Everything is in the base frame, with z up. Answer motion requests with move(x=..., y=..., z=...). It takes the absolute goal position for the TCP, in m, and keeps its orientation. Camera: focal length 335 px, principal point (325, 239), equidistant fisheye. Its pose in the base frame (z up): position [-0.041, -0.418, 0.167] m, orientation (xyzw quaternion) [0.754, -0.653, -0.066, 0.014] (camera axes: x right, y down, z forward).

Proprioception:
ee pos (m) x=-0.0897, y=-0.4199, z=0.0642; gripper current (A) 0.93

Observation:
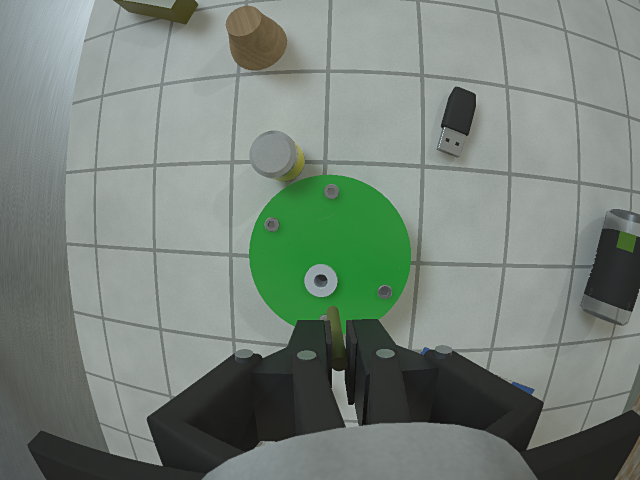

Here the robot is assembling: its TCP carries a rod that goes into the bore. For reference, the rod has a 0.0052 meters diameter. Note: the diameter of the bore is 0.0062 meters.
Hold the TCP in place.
move(x=-0.0897, y=-0.4199, z=0.0642)

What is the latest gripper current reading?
0.93 A

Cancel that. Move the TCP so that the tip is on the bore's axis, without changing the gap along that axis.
move(x=-0.0804, y=-0.4124, z=0.0642)
